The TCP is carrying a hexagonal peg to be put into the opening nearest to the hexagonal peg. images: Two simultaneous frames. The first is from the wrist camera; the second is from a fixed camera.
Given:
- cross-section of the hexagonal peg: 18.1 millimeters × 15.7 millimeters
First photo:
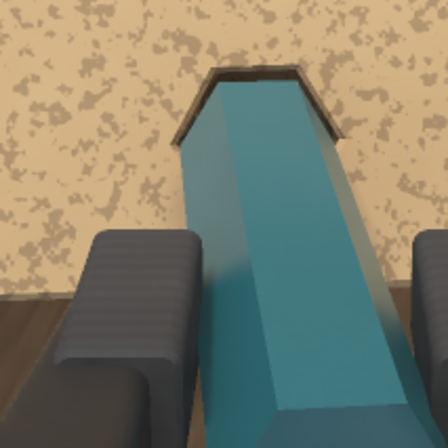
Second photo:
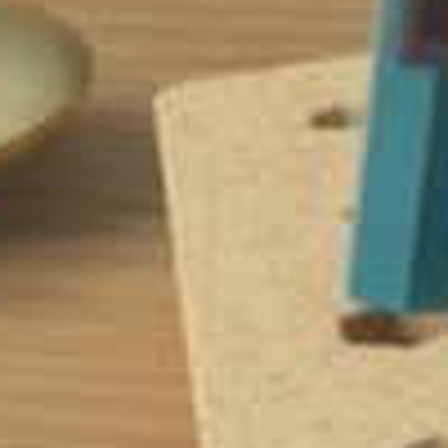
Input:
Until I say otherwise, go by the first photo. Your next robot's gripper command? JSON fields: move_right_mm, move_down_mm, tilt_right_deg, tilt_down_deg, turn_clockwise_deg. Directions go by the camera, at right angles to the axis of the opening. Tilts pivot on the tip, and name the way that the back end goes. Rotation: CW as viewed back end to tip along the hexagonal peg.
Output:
{"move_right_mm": 0.0, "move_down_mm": 0.0, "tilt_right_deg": -6, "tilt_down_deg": -15, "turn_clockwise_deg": -2}
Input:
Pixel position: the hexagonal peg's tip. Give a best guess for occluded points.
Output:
[257, 145]
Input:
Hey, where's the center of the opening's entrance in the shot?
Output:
[257, 142]
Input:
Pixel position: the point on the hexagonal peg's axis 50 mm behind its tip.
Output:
[307, 359]
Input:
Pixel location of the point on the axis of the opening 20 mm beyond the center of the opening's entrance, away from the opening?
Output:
[252, 161]
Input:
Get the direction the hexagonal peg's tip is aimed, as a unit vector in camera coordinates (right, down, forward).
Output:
[-0.12, -0.28, 0.95]
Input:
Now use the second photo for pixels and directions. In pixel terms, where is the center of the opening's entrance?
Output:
[403, 321]
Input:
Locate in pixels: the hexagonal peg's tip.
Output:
[399, 297]
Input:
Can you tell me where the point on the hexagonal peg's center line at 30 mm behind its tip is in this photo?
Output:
[426, 92]
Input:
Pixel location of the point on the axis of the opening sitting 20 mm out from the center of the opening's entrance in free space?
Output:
[384, 190]
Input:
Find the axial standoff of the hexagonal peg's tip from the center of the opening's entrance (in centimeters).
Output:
0.37 cm
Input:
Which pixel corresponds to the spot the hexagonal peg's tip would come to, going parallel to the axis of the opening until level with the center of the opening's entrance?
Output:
[402, 320]
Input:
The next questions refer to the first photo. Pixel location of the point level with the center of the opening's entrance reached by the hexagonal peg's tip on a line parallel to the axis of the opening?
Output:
[258, 141]
